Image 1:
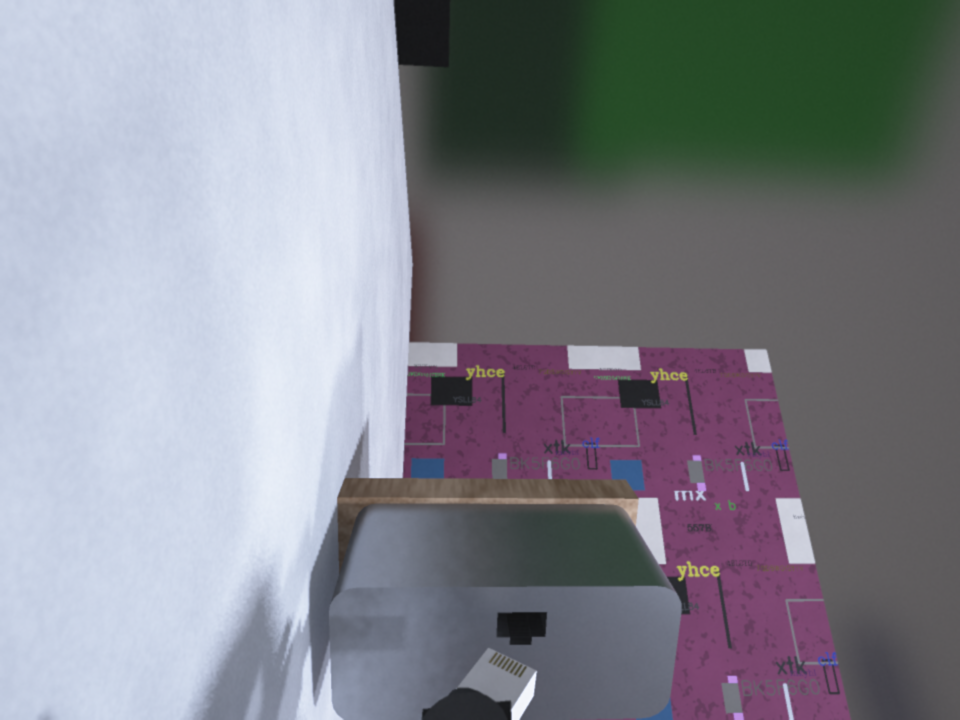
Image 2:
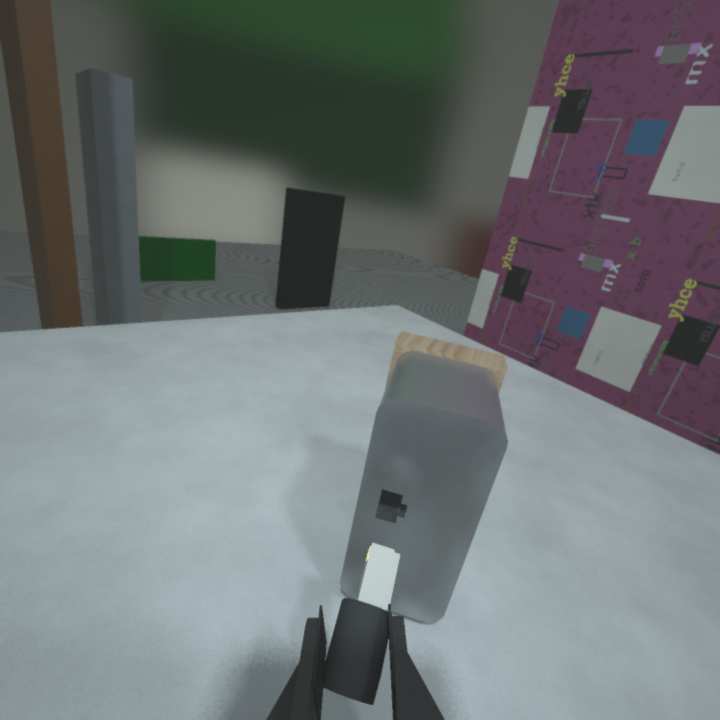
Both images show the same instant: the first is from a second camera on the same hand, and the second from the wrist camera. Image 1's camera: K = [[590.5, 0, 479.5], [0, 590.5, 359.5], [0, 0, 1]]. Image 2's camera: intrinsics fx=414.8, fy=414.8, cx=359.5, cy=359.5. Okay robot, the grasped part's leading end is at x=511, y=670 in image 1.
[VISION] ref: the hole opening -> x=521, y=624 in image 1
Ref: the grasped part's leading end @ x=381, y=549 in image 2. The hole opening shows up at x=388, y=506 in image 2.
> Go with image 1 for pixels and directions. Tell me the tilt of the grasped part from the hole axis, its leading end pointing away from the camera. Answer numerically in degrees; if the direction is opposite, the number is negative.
7
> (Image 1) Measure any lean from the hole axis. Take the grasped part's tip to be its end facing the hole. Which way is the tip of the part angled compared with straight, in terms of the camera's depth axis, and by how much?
Away from the camera, 7°
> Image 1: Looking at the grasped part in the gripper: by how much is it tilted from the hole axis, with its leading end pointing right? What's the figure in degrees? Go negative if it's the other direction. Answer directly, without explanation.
32
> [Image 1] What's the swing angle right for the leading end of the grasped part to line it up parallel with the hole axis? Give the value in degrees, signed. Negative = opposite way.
-32
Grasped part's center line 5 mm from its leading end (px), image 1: x=500, y=686
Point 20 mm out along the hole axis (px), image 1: x=533, y=689
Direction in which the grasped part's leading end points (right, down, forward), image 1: [0.49, -0.19, 0.85]
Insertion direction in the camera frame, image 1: [-0.06, -0.24, 0.97]
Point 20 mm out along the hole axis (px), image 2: x=377, y=555
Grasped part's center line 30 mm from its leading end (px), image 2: x=352, y=671
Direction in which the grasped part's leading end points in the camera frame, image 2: [0.27, -0.78, 0.56]
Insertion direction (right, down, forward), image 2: [0.22, -0.35, 0.91]
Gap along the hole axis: 14 mm
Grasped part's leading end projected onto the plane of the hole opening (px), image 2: x=388, y=516
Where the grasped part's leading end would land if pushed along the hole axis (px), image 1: x=504, y=627
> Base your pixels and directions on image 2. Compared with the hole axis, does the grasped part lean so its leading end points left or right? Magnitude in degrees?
Right, 1°
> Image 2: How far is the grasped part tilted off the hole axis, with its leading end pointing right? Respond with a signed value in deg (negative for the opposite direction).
1
